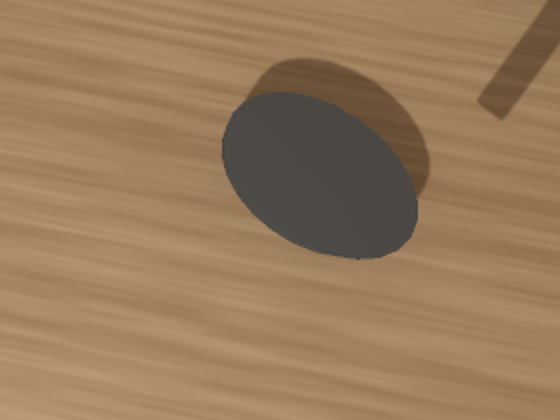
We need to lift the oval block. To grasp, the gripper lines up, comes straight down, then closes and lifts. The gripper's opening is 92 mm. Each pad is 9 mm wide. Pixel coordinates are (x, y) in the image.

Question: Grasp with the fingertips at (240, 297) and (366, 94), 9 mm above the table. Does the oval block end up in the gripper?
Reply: Yes
